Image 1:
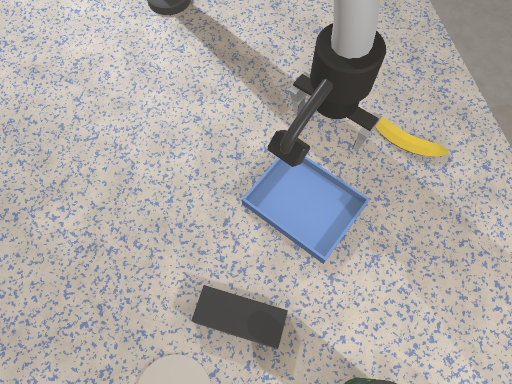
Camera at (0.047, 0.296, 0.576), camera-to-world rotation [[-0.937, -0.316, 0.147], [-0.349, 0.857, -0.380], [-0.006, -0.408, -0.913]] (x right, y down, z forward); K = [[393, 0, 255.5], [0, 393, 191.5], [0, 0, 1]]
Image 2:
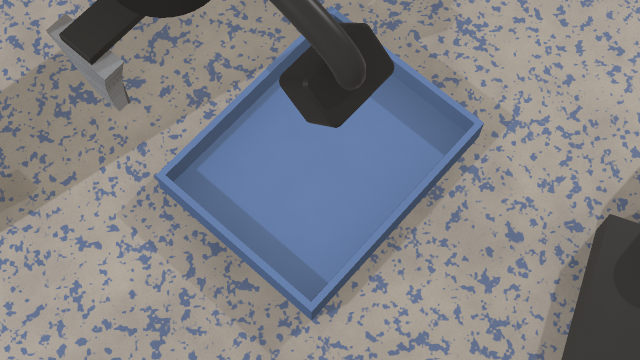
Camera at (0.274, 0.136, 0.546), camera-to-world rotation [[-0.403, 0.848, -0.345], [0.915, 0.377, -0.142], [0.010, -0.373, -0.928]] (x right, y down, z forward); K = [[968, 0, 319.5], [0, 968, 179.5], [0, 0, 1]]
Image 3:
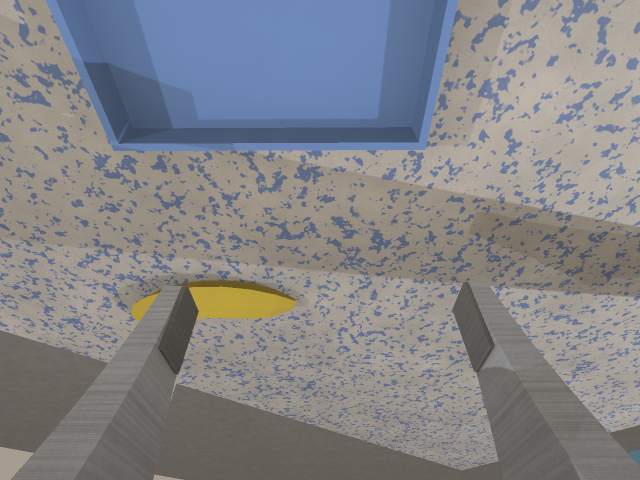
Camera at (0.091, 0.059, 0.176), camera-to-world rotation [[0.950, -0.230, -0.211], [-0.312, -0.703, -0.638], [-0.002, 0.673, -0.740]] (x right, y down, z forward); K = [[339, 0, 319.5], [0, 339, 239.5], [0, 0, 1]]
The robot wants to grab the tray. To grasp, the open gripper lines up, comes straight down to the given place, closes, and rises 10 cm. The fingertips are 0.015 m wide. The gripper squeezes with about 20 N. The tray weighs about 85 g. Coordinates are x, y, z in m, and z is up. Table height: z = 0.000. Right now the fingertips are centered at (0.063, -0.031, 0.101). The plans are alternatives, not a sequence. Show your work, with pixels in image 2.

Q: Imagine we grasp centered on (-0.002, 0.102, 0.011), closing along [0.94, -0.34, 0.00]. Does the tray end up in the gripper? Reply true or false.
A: Open fingertips: (391, 152) and (489, 55)
Their height above the table: 0.011 m
Way in: clear.
The fingers overlap it by 0.009 m from their tips.
Width at the pads: 0.004 m
Once gripped, the pads press on it head-on.
Weight: about 85 g
Center of mass: (321, 158), 0.082 m horizontally from the middle of where it's gripped
The pads can hold that.
Answer: true

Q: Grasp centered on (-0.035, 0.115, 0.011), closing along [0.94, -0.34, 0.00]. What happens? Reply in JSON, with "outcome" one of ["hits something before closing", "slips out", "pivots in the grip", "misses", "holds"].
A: Open fingertips: (432, 115) and (526, 21)
Their height above the table: 0.011 m
Way in: clear.
The fingers overlap it by 0.009 m from their tips.
Width at the pads: 0.005 m
Once gripped, the pads press on it head-on.
Weight: about 85 g
Center of mass: (321, 158), 0.083 m horizontally from the middle of where it's gripped
The pads can hold that.
Answer: {"outcome": "holds"}

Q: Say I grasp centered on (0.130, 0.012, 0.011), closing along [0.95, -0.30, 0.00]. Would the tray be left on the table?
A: Open fingertips: (160, 289) and (268, 176)
Their height above the table: 0.011 m
Way in: clear.
The fingers overlap it by 0.009 m from their tips.
Width at the pads: 0.003 m
Once gripped, the pads press on it head-on.
Weight: about 85 g
Center of mass: (321, 158), 0.077 m horizontally from the middle of where it's gripped
The pads can hold that.
Answer: No

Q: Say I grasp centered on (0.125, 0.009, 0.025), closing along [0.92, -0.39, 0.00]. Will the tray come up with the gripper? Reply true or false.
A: Open fingertips: (150, 268) and (271, 164)
Their height above the table: 0.025 m
Way in: clear.
Between the pads: nothing. They close 0.004 m short of it.
Answer: false

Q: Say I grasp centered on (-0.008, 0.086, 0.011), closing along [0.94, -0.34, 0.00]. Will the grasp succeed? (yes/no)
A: Open fingertips: (371, 133) and (469, 38)
Their height above the table: 0.011 m
Way in: clear.
The fingers overlap it by 0.009 m from their tips.
Width at the pads: 0.003 m
Once gripped, the pads press on it head-on.
Weight: about 85 g
Center of mass: (321, 158), 0.077 m horizontally from the middle of where it's gripped
The pads can hold that.
Answer: yes

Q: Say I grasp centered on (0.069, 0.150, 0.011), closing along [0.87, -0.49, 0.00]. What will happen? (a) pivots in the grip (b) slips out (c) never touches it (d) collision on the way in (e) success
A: Open fingertips: (413, 278) and (533, 188)
Their height above the table: 0.011 m
Way in: clear.
Between the pads: nothing. They close 0.022 m to the side of it.
Answer: c

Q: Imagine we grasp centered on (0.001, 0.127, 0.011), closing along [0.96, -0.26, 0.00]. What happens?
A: Open fingertips: (432, 175) and (520, 70)
Their height above the table: 0.011 m
Way in: a finger hits the tray at (438, 173).
Answer: A finger hits the tray on the way in.
